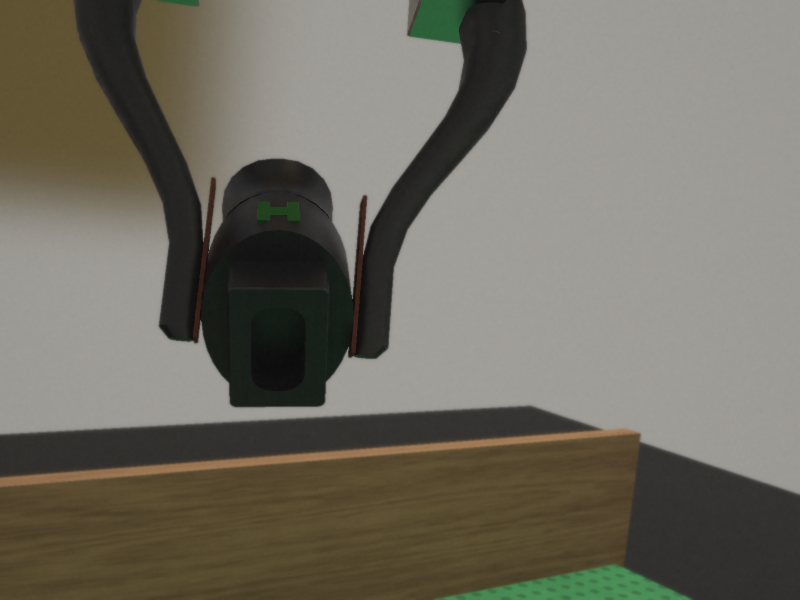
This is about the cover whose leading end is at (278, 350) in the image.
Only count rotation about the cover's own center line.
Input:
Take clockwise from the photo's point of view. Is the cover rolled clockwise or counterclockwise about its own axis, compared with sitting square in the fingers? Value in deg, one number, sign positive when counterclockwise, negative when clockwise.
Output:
5
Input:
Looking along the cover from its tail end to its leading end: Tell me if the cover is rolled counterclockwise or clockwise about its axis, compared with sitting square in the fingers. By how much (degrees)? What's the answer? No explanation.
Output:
5 deg clockwise
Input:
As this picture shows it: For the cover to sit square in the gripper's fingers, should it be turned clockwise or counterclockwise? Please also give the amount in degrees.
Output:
5 deg clockwise
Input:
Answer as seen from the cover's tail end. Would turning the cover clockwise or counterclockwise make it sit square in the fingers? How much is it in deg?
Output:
5 deg counterclockwise
